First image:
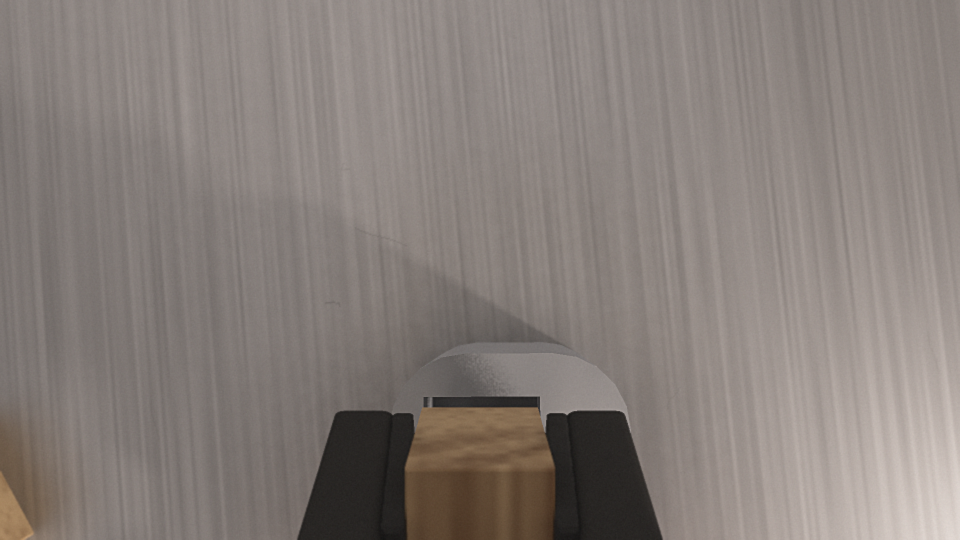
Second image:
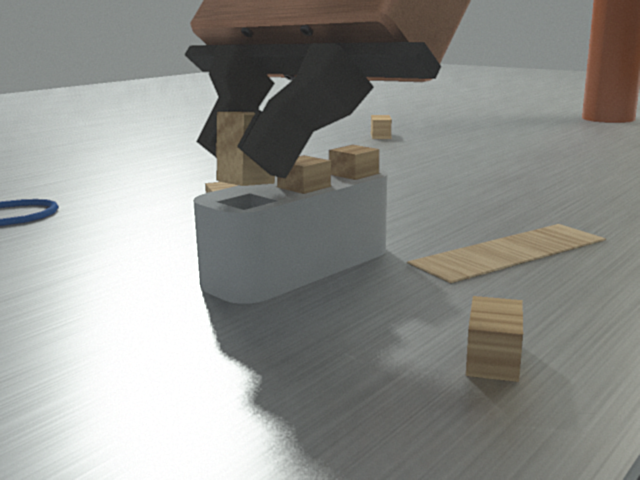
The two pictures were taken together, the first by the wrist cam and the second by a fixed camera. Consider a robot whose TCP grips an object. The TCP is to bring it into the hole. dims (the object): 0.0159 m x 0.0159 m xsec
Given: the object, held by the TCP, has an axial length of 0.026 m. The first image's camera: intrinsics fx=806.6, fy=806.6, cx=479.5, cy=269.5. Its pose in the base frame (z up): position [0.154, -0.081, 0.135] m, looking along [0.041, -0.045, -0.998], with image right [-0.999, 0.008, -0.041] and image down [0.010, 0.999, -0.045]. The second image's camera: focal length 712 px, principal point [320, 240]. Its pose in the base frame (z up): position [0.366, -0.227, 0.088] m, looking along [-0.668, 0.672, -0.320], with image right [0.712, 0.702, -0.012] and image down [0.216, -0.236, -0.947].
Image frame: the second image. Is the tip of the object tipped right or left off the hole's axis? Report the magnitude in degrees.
4° left
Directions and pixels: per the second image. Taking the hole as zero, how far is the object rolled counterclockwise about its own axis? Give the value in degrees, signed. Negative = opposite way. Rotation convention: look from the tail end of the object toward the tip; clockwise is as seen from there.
-1
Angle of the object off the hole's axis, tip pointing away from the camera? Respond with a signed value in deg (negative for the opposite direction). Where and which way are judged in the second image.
-6
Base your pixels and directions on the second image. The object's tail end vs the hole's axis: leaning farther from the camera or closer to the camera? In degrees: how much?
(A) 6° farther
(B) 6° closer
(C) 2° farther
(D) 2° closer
A
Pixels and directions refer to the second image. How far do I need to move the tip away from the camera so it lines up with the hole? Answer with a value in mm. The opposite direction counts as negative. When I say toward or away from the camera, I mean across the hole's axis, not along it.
0.2
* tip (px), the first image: [480, 463]
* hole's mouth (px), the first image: [482, 455]
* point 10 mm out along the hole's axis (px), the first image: [479, 469]
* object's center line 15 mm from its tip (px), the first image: [480, 503]
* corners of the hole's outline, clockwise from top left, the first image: [423, 396], [540, 396], [541, 515], [423, 514]
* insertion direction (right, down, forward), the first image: [0.04, 0.04, 1.00]
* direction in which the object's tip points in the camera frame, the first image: [0.00, -0.08, 1.00]
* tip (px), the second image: [245, 182]
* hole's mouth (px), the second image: [246, 201]
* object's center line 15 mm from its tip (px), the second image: [246, 143]
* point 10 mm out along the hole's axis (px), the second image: [245, 176]
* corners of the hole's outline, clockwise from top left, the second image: [215, 201], [249, 193], [278, 200], [243, 210]
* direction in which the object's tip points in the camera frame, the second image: [-0.05, 0.98, 0.21]
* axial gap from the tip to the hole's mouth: 7.6 mm
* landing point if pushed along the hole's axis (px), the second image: [246, 201]
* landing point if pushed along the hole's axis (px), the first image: [482, 453]
